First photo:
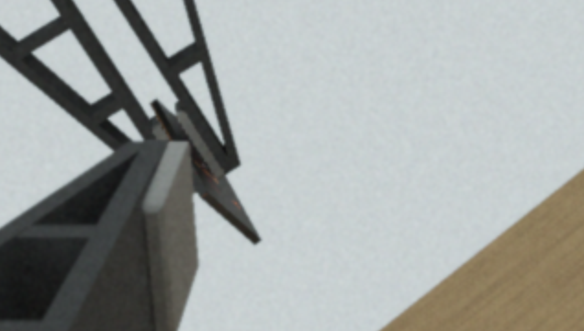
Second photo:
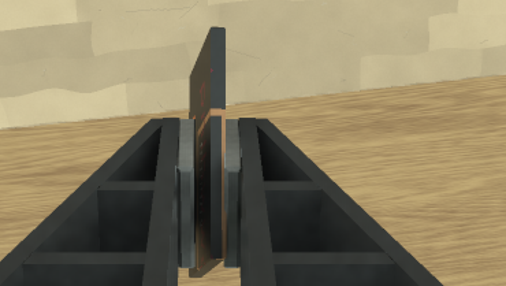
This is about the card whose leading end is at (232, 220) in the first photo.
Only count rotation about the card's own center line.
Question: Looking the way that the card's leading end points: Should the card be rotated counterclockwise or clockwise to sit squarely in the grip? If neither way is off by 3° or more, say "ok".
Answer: Counterclockwise
